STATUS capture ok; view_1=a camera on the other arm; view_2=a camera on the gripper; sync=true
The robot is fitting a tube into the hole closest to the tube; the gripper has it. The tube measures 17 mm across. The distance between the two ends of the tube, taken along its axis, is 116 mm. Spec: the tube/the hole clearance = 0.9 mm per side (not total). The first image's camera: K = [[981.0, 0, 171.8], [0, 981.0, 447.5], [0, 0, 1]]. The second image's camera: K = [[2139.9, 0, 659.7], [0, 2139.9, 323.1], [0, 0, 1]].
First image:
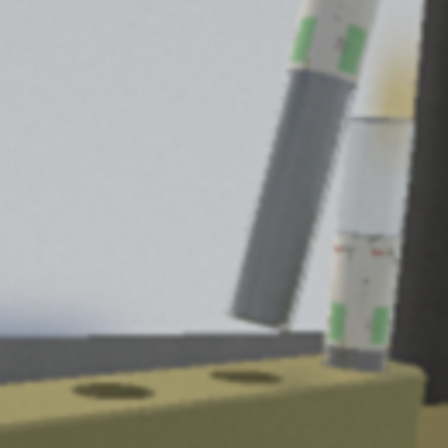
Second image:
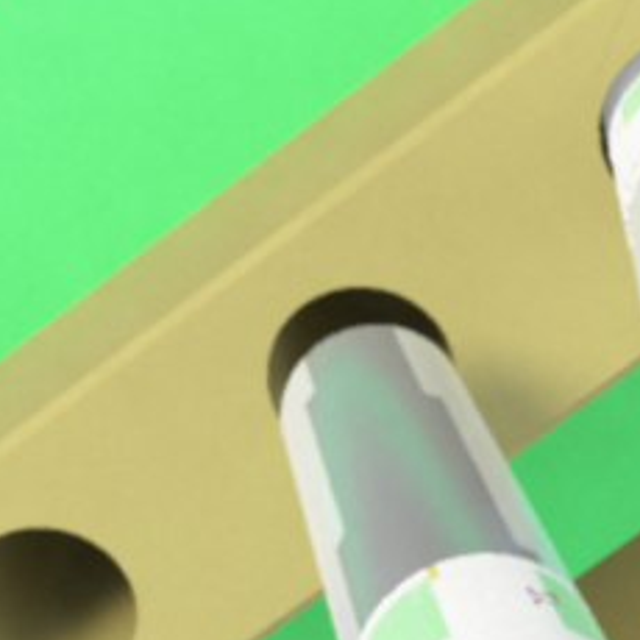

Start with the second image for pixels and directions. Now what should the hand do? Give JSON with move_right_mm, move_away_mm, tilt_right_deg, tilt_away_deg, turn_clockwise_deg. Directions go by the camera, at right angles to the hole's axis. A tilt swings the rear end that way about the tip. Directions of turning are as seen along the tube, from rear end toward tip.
{"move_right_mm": -1.6, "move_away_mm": 1.6, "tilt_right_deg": -10, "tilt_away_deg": 4, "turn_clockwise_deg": 0}
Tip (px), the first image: (257, 322)
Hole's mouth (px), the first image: (246, 376)
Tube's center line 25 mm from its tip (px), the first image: (284, 220)
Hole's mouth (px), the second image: (361, 376)
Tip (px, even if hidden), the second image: (372, 410)
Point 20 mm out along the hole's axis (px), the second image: (347, 448)
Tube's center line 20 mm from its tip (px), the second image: (401, 482)
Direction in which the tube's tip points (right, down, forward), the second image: [-0.25, -0.27, 0.93]
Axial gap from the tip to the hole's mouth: 13.4 mm
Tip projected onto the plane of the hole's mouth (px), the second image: (380, 364)
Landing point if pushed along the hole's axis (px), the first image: (253, 376)
